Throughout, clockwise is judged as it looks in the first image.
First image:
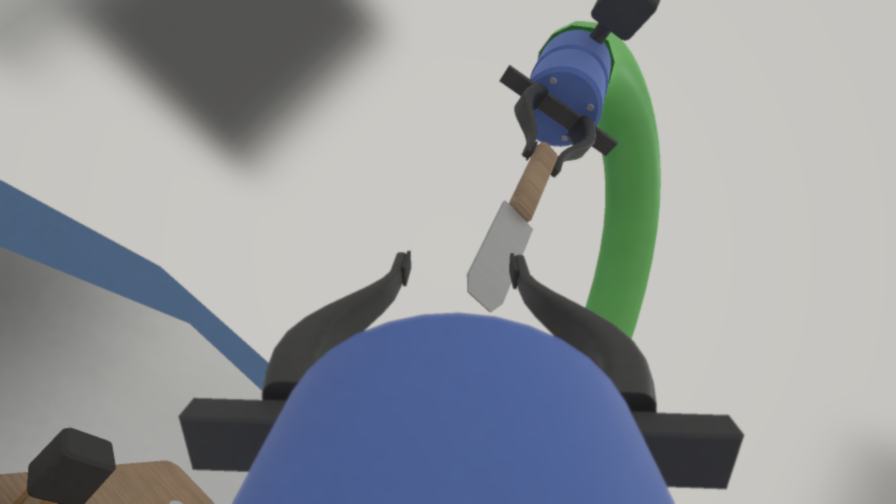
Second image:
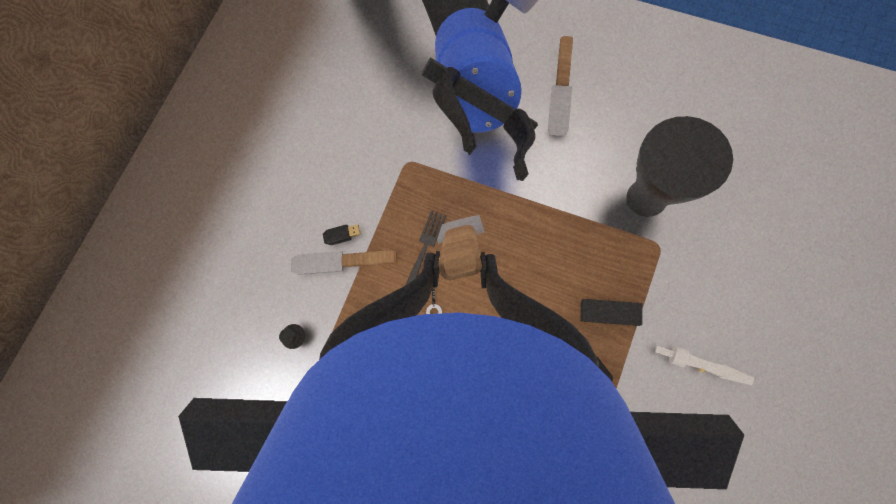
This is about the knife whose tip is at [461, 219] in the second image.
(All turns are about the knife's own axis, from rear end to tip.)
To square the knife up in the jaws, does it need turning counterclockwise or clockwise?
counterclockwise
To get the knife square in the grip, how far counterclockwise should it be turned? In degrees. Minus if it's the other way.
+15.3
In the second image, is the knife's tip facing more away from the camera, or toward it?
away
